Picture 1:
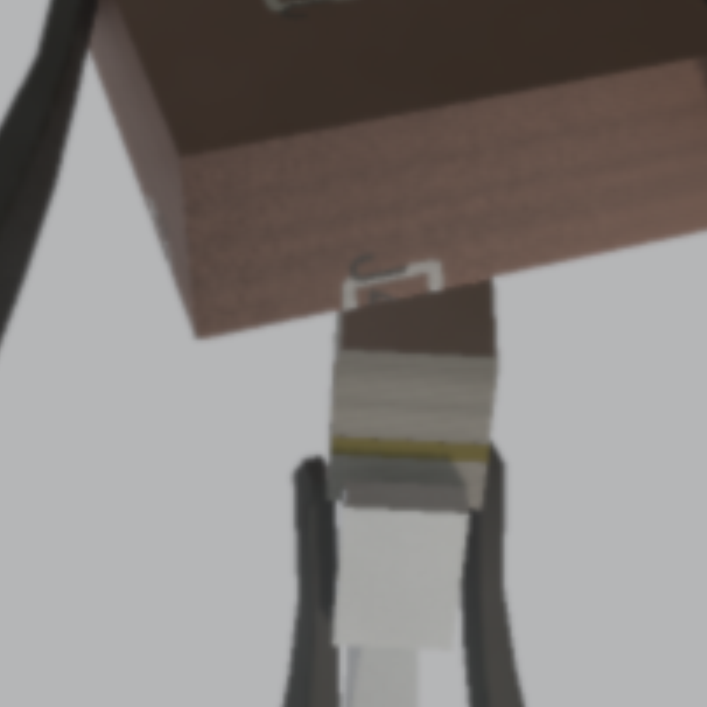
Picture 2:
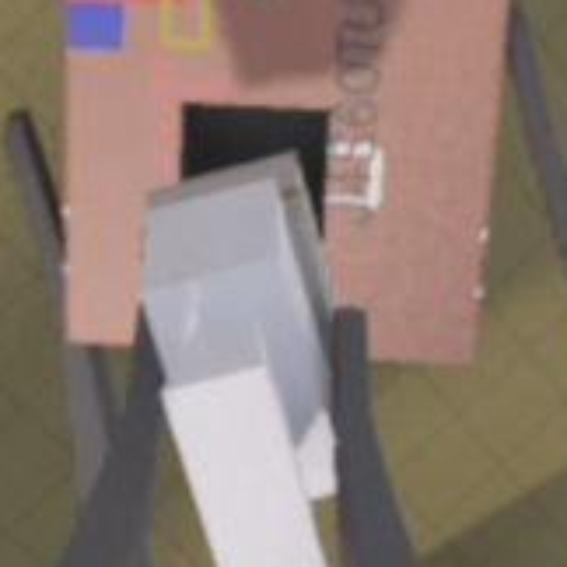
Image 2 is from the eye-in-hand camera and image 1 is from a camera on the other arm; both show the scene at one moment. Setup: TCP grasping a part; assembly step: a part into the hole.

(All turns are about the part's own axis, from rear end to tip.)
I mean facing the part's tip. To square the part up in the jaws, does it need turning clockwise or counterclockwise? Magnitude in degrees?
18 degrees counterclockwise
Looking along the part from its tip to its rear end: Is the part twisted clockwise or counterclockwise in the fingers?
clockwise
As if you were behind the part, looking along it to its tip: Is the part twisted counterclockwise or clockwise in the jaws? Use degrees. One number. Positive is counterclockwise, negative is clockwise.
18
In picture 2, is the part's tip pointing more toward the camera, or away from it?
away
